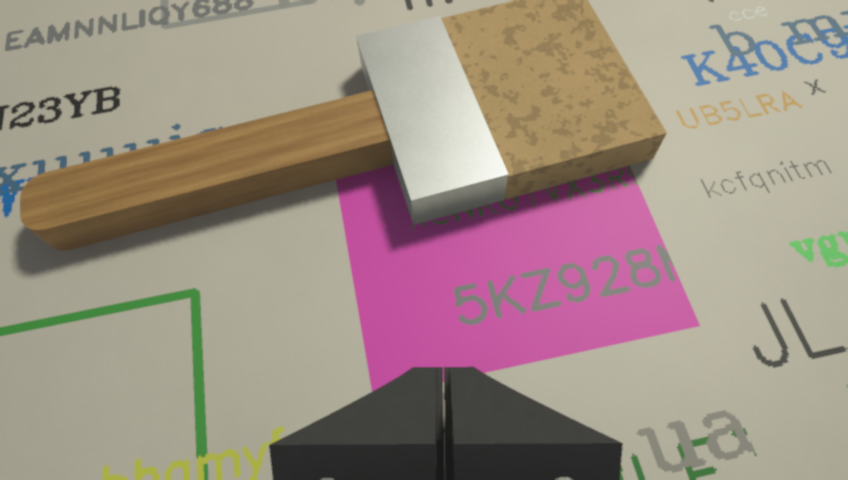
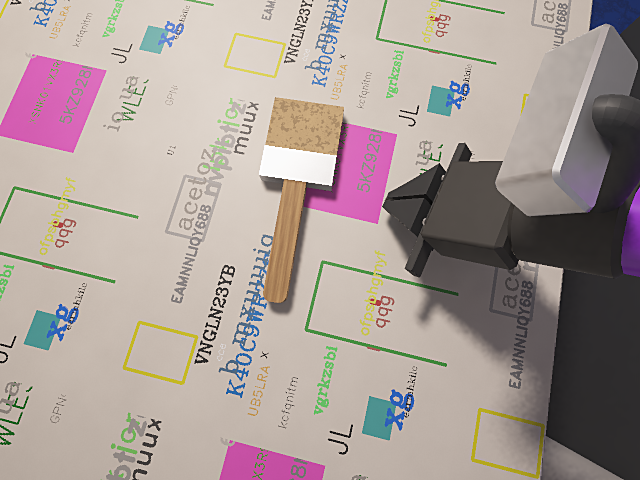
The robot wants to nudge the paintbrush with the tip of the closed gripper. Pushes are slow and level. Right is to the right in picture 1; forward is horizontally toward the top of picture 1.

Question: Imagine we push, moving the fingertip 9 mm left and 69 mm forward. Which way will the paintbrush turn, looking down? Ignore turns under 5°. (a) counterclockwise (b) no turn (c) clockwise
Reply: b

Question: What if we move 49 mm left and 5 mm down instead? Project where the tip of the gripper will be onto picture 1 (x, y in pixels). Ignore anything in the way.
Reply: [234, 398]
